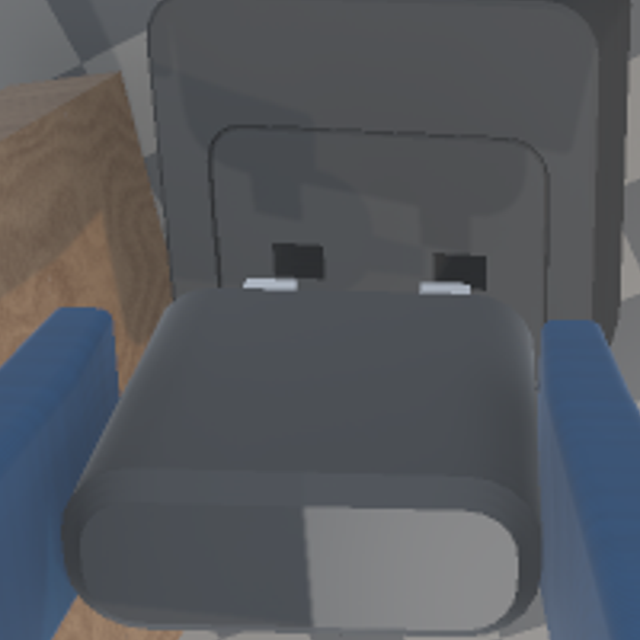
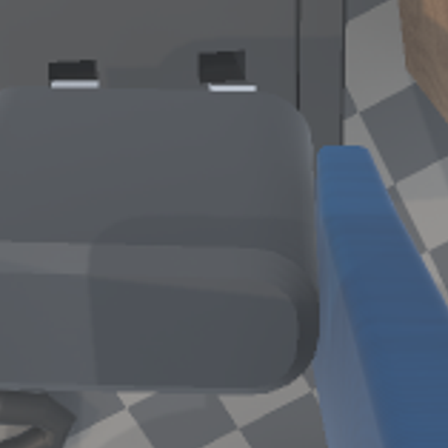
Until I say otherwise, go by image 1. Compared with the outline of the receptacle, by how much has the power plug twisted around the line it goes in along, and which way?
Clockwise, 2°.
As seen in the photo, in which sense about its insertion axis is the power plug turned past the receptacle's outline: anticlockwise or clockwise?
clockwise
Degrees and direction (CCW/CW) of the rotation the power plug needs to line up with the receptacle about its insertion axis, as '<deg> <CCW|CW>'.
2 CCW
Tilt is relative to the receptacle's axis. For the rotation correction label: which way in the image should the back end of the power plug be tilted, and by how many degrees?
Left, 11°
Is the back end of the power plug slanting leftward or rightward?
It slants rightward.
